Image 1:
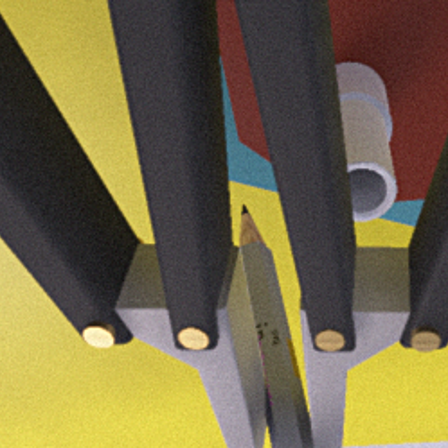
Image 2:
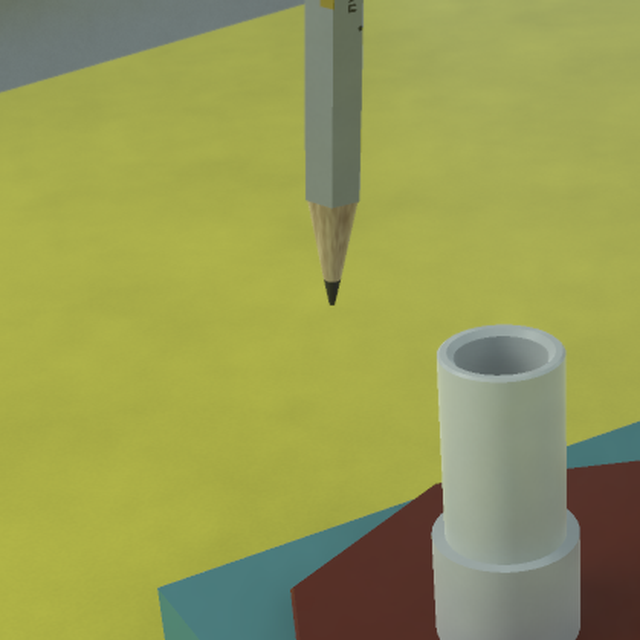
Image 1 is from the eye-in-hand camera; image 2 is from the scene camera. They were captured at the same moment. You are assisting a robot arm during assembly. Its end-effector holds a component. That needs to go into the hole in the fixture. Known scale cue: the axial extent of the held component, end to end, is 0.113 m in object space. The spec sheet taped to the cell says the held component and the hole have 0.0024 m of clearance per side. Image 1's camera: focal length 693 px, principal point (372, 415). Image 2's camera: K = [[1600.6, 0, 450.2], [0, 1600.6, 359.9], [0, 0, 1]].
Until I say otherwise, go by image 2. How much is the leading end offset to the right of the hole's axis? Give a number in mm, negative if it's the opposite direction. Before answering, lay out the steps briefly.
Leading end at (332, 304), hole at (501, 350)
Gap along the axis ≈ 0.2 mm
Pushed straight in, it lands at (332, 305)
Its miss has a component of 166.0 px to the left
Scale that way ≈ 6.64 px/mm
Offset = 166.0 / 6.64 = 25.0 mm
Answer: -25.0
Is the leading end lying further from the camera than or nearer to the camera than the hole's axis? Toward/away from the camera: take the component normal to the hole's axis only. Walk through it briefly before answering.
Image 2: leading end at (332, 304), hole at (501, 350)
Image 1: leading end at (243, 205), hole at (361, 193)
Let g be the gap along the axis, d the offset away from image 2's camera, and s the offset to the right in image 2
s ≈ -25.0 mm
In image 2 it looks 7.9 mm out along the axis: 0.9 g + 0.44 d + 0.03 s = 7.9
In image 1 it looks -1.0 mm out along the axis: 0.58 g - 0.67 d - 0.47 s = -1.0
Solving: g = 0.2 mm, d = 19.2 mm
Answer: Further
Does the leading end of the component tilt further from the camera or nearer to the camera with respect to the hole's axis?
Further
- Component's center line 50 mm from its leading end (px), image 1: (273, 346)
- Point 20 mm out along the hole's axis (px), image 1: (368, 241)
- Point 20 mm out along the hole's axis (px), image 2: (497, 222)
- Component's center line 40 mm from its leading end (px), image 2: (333, 64)
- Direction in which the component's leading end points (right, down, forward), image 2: [-0.05, 0.83, 0.55]
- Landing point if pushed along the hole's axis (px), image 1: (243, 205)
